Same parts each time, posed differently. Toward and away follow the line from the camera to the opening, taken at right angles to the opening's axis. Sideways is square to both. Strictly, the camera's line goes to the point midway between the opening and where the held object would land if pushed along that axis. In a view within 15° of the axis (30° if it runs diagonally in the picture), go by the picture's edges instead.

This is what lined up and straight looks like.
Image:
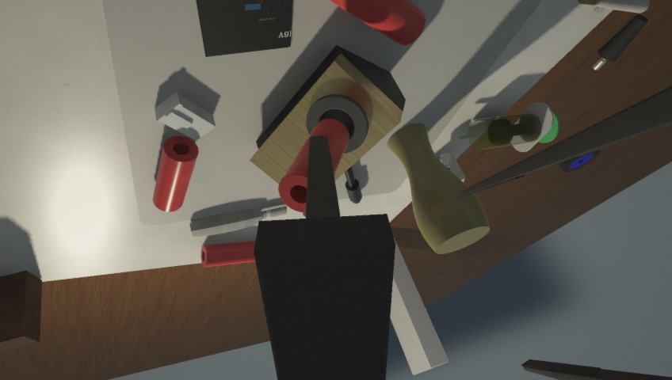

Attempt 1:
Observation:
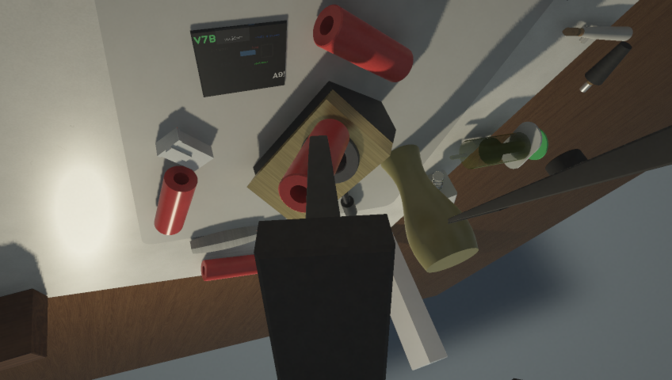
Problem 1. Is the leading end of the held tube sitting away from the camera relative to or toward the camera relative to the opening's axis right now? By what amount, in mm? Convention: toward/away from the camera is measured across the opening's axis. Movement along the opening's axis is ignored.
Toward, 19 mm

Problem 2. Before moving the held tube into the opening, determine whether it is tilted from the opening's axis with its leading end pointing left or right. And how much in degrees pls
Right, 0.4 degrees
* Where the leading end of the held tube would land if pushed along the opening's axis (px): (335, 127)
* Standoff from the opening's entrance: 9 mm

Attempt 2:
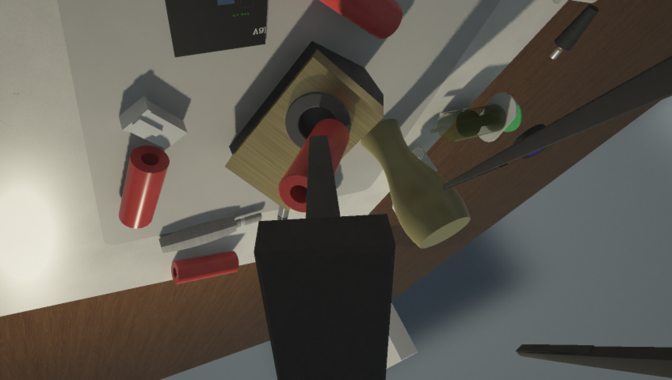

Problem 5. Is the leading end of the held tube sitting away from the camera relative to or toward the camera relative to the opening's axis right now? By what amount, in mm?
Away, 2 mm

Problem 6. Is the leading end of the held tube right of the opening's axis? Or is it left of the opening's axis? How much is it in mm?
Right, 8 mm

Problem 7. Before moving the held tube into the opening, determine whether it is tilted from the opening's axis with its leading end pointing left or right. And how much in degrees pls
Right, 7.1 degrees
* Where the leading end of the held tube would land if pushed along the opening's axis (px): (331, 133)
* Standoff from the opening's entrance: 3 mm

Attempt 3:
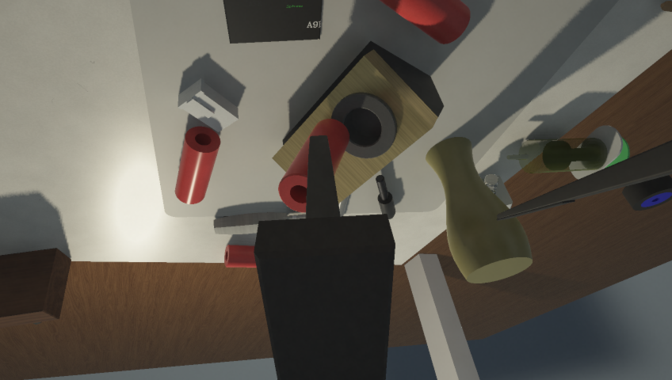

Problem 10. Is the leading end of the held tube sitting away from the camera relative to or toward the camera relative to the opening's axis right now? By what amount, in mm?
Away, 15 mm

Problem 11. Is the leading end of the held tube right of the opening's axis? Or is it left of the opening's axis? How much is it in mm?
Left, 8 mm

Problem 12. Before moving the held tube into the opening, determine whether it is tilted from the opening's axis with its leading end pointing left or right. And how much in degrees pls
Left, 8.9 degrees
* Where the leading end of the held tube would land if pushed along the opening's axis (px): (332, 134)
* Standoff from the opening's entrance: 2 mm

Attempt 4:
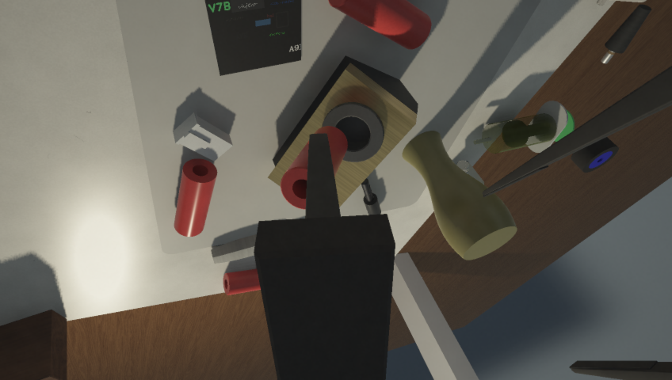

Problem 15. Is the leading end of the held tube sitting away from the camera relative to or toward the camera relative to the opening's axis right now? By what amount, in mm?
Away, 5 mm

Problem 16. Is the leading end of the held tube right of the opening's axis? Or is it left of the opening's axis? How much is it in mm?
Left, 8 mm
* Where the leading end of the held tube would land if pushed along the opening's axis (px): (334, 134)
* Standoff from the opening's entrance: 12 mm

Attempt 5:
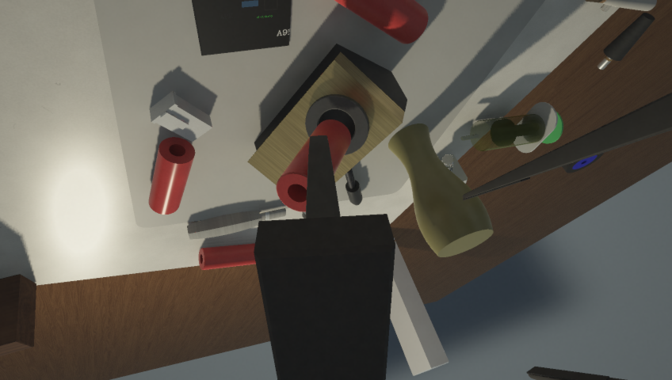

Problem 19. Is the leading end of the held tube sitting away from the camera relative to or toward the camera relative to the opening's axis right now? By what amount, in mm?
Away, 3 mm

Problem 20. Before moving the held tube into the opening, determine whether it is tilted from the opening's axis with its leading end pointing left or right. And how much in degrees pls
Right, 2.2 degrees
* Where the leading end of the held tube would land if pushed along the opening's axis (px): (335, 131)
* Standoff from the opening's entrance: 6 mm

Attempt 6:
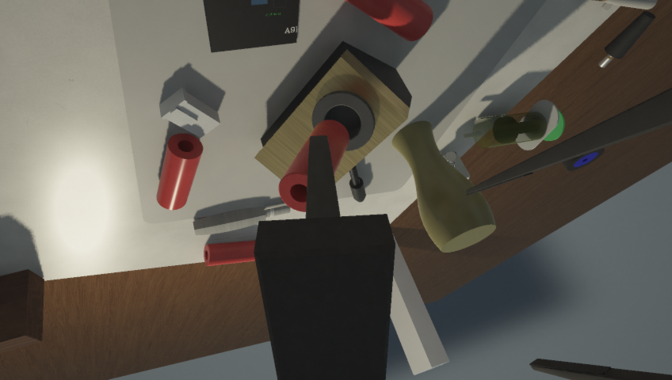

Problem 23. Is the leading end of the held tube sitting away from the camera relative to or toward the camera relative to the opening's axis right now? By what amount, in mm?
Away, 4 mm

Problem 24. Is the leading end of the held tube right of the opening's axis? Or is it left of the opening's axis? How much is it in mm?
Left, 2 mm
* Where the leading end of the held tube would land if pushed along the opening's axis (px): (335, 127)
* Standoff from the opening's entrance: 11 mm

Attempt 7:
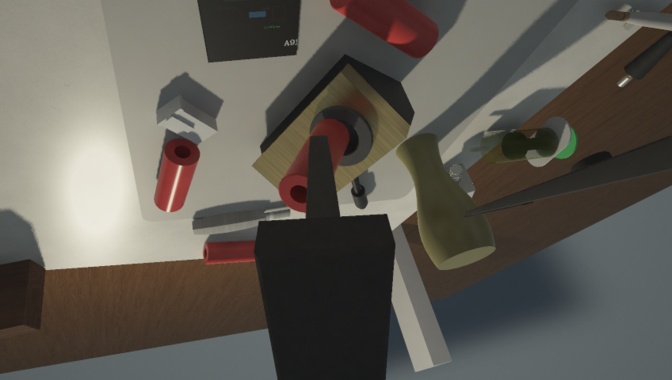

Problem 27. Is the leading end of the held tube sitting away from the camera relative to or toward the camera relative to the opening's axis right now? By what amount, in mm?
0 mm

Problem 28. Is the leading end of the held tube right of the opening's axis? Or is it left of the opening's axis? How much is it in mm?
Left, 5 mm

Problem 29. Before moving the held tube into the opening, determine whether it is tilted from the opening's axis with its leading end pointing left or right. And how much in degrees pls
Left, 2.6 degrees
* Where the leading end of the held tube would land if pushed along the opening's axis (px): (332, 133)
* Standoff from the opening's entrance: 3 mm
